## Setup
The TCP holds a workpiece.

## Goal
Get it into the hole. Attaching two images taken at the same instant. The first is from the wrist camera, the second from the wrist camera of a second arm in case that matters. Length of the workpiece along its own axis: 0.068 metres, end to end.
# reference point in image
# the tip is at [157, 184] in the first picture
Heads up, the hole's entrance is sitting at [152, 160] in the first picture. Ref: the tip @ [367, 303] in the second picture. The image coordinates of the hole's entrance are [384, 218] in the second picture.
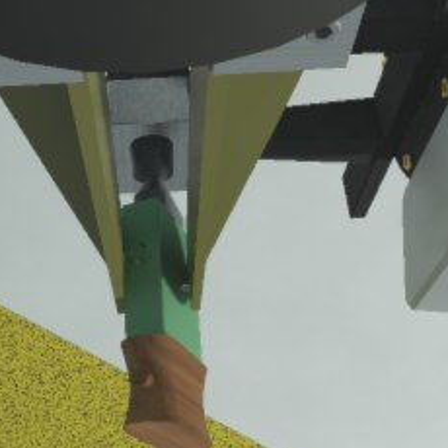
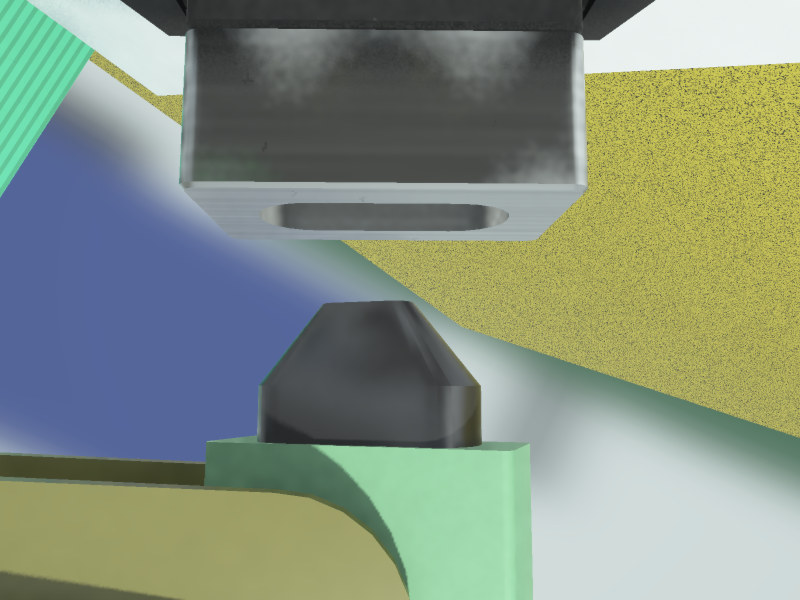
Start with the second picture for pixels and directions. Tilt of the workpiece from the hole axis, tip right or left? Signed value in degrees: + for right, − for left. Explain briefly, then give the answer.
Tip at [367, 303]
10 mm back along its center line: [367, 411]
If it were straight, that would be at [367, 411]
The difference has a component of 0.0 px left
At about 10.85 px/mm, that's 0.0 / 10.85 = 0.0 mm
Its rear end leans asin(0.0 / 10) = 0° that way
So: 0

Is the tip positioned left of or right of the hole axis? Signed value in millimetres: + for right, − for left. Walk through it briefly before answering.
Tip at [367, 303], hole at [384, 218]
Gap along the axis ≈ 8.5 mm
Pushed straight in, it lands at [368, 215]
Its miss has a component of 15.9 px left
Scale that way ≈ 10.36 px/mm
Offset = 15.9 / 10.36 = 1.5 mm
So: -1.5

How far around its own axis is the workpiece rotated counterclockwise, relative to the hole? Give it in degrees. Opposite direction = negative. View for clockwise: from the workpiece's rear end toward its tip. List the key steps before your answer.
Across its tip, its midline runs from [325, 305] to [412, 302]
Matched to the hole, that would run from [321, 303] to [414, 303]
So it's rolled about 20° counterclockwise
So: 20

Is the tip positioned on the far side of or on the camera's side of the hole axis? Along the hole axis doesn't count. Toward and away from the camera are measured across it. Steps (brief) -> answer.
The second picture: tip at [367, 303], hole at [384, 218]
The first picture: tip at [157, 184], hole at [152, 160]
Let g be the gap along the axis, d the offset away from the second picture's camera, and s the offset to the right in the second picture
s ≈ -1.5 mm
In the second picture it looks 8.0 mm out along the axis: 0.97 g + 0.23 d = 8.0
In the first picture it looks 1.2 mm across the axis (right is positive): -1.0 d - 0.01 s = 1.2
Solving: g = 8.5 mm, d = -1.2 mm
So: Camera's side

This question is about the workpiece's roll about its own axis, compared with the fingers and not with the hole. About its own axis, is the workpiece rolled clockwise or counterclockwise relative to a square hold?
Counterclockwise
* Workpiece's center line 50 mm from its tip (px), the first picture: [166, 363]
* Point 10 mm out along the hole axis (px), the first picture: [153, 192]
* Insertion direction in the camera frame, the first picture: [-0.03, -0.92, 0.40]
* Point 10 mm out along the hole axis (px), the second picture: [383, 320]
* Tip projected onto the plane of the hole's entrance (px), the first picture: [156, 157]

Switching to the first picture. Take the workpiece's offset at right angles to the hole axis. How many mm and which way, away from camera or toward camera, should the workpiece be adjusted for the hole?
1.5 mm away from the camera.

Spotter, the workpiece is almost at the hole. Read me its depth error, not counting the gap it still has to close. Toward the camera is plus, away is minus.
+1.5 mm
